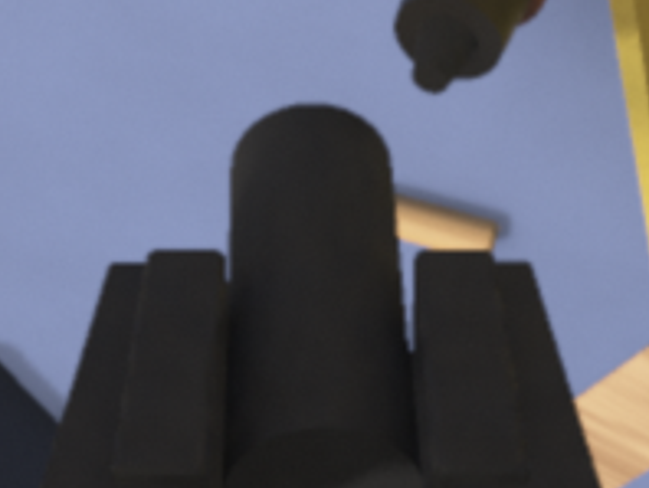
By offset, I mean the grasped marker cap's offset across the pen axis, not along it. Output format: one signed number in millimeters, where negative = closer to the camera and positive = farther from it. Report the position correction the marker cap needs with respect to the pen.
-13
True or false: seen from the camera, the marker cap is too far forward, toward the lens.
False
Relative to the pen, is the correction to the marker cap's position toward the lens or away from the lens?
Toward the lens
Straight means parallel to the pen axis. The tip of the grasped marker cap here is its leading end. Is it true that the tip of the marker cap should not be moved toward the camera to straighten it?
No
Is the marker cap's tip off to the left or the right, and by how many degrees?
The left, 16°
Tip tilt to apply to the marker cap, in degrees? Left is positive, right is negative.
-16°
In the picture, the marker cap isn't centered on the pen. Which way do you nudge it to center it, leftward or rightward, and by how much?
Rightward, 7 mm
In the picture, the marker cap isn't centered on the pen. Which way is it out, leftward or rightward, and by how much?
Leftward, 7 mm
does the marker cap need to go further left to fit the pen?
no
